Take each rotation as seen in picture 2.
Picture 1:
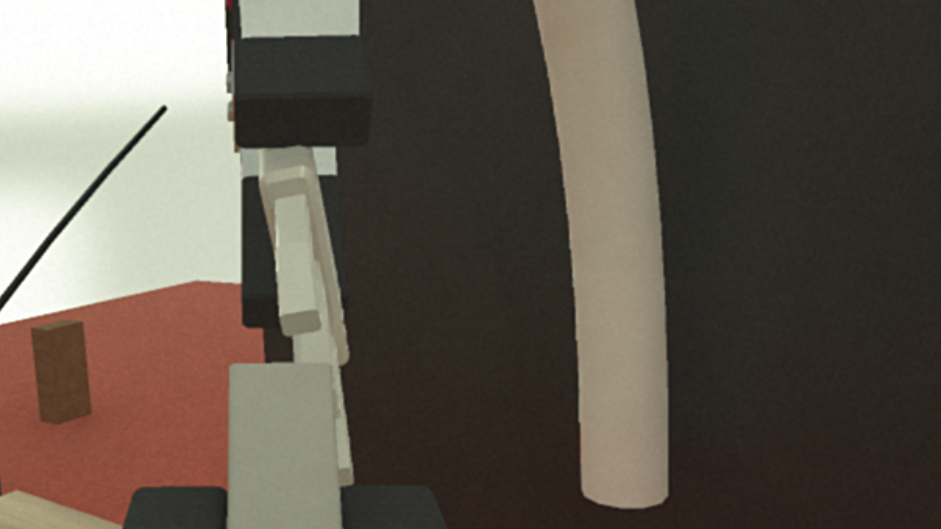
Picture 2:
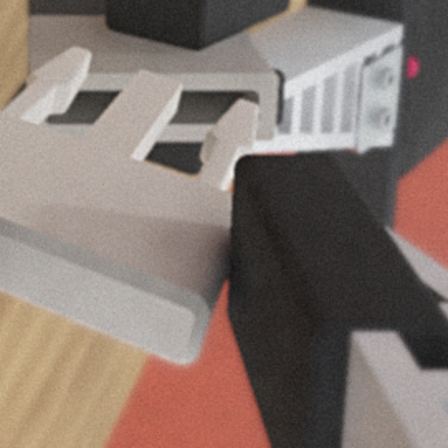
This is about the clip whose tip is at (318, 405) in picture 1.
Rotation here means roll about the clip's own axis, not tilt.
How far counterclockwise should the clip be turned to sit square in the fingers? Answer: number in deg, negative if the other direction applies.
11
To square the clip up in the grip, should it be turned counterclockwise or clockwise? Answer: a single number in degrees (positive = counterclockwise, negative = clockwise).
11
